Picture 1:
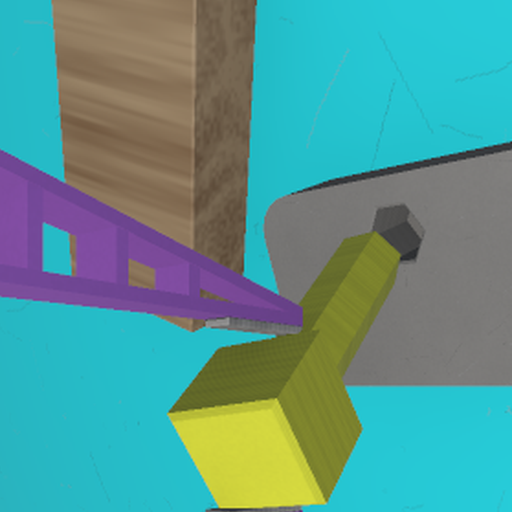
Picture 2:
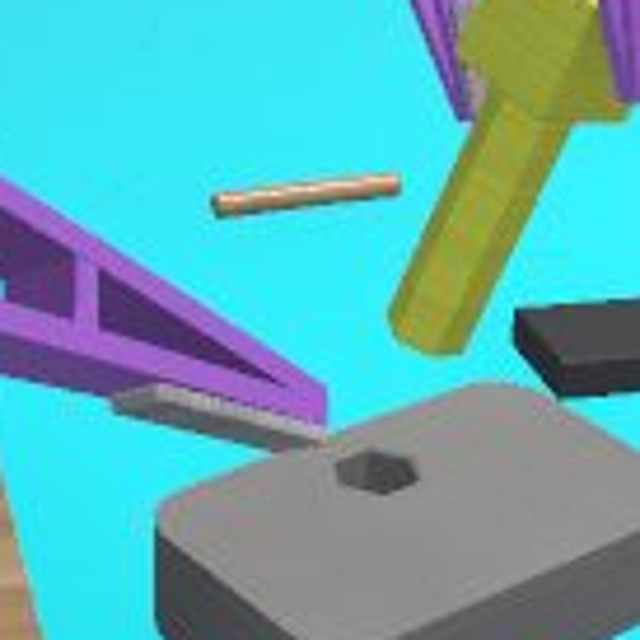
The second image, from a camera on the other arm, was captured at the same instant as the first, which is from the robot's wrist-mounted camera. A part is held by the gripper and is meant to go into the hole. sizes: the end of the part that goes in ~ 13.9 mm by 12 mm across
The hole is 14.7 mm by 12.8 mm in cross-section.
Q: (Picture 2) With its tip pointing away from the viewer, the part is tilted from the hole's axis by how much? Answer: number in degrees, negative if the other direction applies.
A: 1

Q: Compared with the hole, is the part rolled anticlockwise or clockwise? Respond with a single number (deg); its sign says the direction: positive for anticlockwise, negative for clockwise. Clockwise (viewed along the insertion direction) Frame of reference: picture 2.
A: 1

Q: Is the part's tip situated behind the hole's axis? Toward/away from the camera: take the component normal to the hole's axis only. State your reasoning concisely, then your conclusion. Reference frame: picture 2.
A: Picture 2: tip at (422, 336), hole at (375, 469)
Picture 1: tip at (370, 259), hole at (394, 234)
Let g be the gap along the axis, d the offset away from picture 2's camera, and s the offset to the right in picture 2
s ≈ 6.1 mm
In picture 2 it looks 21.7 mm out along the axis: 0.86 g + 0.52 d - 0.01 s = 21.7
In picture 1 it looks 6.5 mm out along the axis: 0.56 g - 0.69 d - 0.45 s = 6.5
Solving: g = 22.4 mm, d = 4.8 mm
Answer: yes

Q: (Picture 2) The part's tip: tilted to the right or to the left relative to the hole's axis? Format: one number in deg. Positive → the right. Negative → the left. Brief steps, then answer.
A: Tip at (422, 336)
50 mm back along its center line: (550, 67)
If it were straight, that would be at (444, 40)
The difference has a component of 107.6 px to the right
At about 6.86 px/mm, that's 107.6 / 6.86 = 15.7 mm
Its rear end leans asin(15.7 / 50) = 18° that way, so its tip points to the left
Answer: -18

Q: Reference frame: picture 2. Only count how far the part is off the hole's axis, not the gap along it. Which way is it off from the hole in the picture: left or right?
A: Right

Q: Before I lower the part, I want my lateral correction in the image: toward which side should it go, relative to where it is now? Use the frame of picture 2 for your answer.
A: The left.
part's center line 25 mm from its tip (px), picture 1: (331, 321)
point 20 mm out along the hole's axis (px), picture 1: (346, 258)
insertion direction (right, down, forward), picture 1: [0.61, -0.40, 0.69]
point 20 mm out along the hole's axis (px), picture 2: (382, 361)
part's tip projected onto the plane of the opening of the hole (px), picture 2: (413, 456)
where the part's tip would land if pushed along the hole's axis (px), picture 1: (424, 232)

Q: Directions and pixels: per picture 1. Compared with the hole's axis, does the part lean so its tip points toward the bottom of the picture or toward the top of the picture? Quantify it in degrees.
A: 16° up
